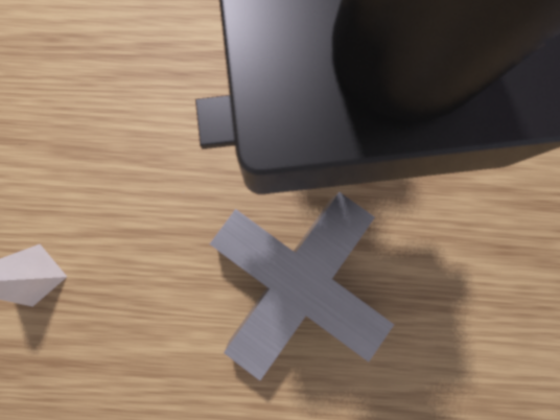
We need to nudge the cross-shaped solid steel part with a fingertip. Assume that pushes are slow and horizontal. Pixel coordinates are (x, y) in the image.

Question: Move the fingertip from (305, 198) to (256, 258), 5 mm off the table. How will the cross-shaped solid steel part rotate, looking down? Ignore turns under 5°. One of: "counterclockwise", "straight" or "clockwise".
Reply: counterclockwise
